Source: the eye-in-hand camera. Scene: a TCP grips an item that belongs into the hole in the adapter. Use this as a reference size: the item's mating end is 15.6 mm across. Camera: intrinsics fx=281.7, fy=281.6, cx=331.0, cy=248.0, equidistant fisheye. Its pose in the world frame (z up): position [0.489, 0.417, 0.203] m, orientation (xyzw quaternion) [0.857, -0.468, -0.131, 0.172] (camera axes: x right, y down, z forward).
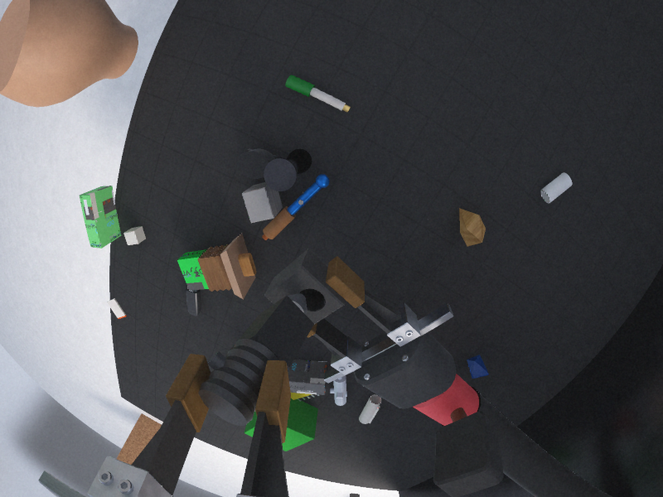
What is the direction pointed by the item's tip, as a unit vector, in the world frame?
[0.15, -0.20, -0.97]
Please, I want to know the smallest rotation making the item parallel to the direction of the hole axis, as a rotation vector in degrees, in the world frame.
[10, 5, 0]
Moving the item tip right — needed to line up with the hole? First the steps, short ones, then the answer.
Tip at (300, 298), hole at (311, 300)
Gap along the axis ≈ 0.8 mm
Pushed straight in, it lands at (300, 297)
Its miss has a component of 10.9 px left
Scale that way ≈ 1.71 px/mm
Offset = 10.9 / 1.71 = 6.4 mm
=> Yes
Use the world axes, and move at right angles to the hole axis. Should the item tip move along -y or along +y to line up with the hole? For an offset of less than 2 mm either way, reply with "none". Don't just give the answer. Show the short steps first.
Move right ≈ 6.4 mm, along [0.26, -0.97, 0.04]
Move to the far side ≈ -0.3 mm, along [-0.97, -0.26, -0.05]
y: 6.4 × -0.97 + -0.3 × -0.26 = -6.1 mm
=> -y
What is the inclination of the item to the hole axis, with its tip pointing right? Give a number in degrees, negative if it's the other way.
11
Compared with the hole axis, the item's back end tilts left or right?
Left
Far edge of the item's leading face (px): (299, 302)
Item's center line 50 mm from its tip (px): (258, 357)
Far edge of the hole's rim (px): (308, 310)
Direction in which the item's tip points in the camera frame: [0.31, -0.42, 0.85]
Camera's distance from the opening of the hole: 16.6 cm
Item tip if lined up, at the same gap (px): (311, 301)
